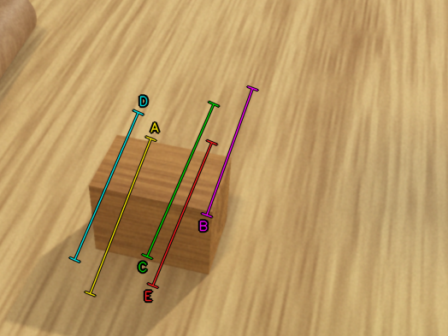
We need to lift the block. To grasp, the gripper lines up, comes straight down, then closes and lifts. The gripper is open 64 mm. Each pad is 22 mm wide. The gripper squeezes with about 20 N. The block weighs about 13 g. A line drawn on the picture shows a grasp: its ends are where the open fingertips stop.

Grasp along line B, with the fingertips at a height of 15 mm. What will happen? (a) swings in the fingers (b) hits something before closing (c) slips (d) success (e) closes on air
b
